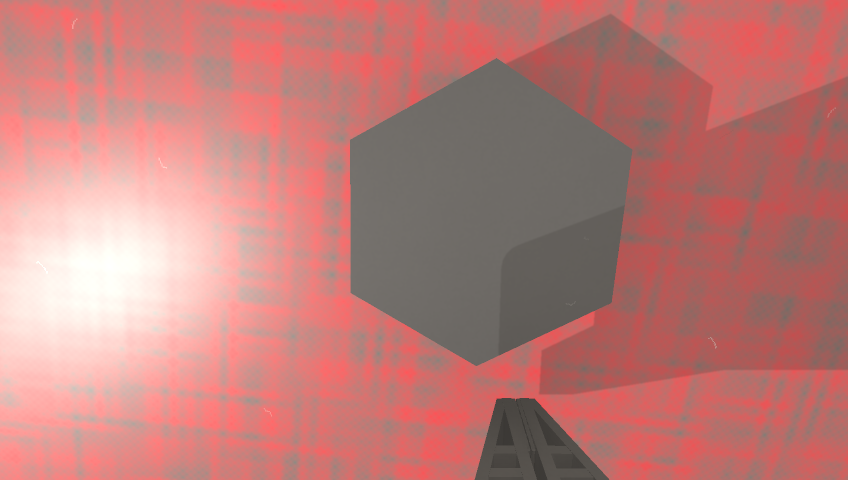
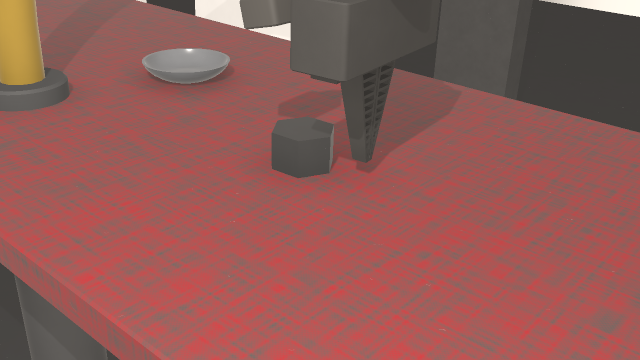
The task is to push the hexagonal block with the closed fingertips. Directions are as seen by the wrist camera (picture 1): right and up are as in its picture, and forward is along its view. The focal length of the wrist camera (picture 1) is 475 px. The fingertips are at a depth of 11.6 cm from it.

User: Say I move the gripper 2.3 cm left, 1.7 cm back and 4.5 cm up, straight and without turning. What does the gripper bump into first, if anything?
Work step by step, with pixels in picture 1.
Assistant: Path of the gripper's tip: (514, 422) to (421, 234)
Height above the table: 1.6 cm to 2.2 cm
After 1.9 cm, a finger hits the hexagonal block at (476, 365).
Answer: The hexagonal block

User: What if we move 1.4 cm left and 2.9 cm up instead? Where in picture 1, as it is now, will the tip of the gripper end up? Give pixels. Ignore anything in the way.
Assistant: (458, 301)

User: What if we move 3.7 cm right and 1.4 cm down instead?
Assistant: (665, 478)
